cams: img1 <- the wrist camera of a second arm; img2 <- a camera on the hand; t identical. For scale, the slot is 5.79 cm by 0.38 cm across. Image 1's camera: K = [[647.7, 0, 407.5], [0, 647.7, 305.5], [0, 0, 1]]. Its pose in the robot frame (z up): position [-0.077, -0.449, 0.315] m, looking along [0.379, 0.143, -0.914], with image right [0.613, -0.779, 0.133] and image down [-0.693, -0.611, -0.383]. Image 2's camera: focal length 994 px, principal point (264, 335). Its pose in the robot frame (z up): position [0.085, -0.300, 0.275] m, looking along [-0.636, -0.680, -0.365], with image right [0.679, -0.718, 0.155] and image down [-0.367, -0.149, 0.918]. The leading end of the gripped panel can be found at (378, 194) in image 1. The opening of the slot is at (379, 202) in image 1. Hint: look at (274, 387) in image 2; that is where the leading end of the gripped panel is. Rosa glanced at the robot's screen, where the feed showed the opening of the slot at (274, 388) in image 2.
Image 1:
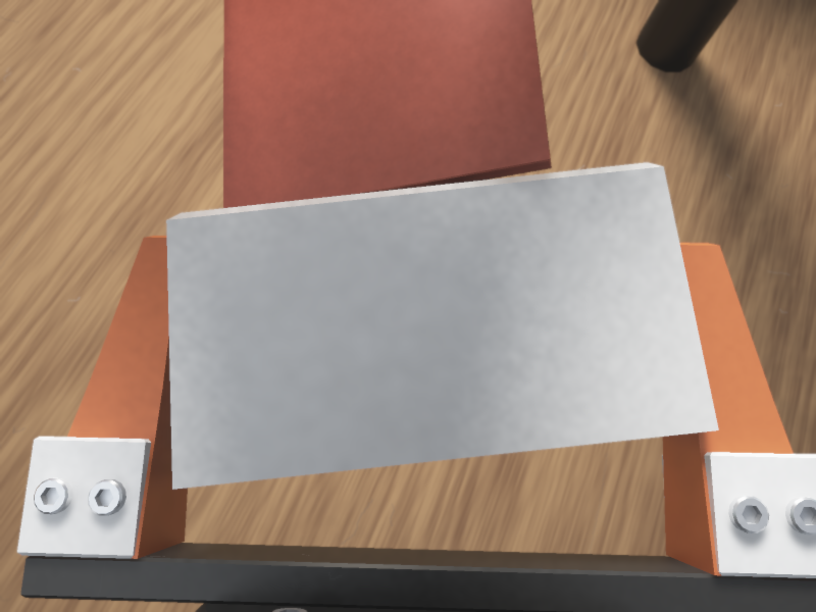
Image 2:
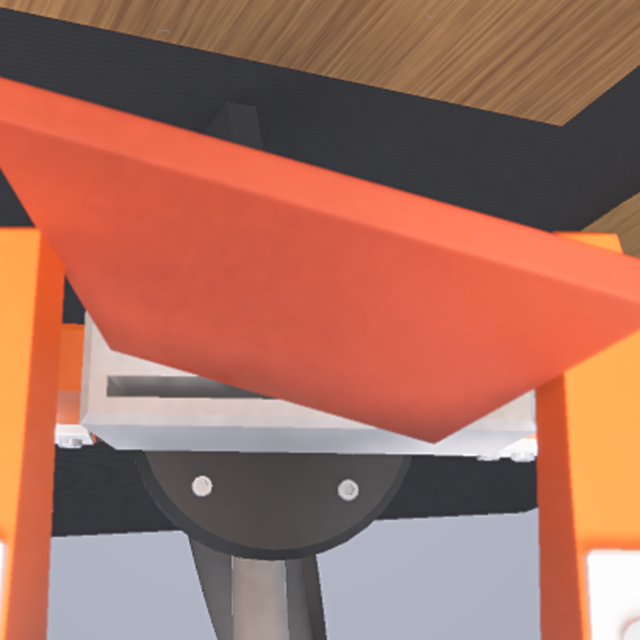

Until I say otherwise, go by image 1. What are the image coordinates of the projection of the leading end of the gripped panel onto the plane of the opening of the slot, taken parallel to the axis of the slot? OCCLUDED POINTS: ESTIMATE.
(379, 202)
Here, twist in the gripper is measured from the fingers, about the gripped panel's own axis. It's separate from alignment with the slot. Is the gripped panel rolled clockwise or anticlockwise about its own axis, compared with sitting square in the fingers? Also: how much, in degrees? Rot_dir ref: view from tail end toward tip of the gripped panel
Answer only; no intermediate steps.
15 degrees clockwise
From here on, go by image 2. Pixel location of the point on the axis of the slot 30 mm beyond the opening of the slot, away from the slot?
(273, 353)
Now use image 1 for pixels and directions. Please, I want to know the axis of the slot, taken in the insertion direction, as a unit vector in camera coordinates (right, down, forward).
[0.10, 0.97, -0.22]
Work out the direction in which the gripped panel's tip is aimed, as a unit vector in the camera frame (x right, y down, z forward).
[0.06, 0.97, -0.22]
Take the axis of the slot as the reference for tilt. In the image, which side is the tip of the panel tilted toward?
Left
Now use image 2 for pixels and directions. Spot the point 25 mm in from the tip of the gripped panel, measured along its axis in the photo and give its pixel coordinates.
(280, 359)
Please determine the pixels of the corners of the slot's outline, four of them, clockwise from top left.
(107, 375), (442, 379), (442, 401), (106, 396)
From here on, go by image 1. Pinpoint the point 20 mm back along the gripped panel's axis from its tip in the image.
(372, 88)
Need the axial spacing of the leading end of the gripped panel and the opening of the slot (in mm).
1.4
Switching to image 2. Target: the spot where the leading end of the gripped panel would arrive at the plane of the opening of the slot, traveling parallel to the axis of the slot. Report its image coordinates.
(274, 389)
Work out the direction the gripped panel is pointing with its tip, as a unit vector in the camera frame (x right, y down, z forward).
[-0.03, 0.22, 0.98]
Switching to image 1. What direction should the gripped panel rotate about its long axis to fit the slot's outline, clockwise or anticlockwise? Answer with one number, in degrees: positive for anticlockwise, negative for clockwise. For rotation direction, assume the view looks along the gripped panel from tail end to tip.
15
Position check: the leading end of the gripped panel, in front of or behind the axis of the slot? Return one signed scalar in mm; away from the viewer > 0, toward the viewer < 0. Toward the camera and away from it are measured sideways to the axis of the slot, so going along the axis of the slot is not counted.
-0.1
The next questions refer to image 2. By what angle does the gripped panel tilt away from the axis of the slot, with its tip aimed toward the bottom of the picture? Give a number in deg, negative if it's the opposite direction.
0
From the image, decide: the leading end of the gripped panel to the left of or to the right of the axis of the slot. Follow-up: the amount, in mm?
0.0 mm
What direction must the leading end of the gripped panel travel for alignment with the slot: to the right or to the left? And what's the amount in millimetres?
0.0 mm
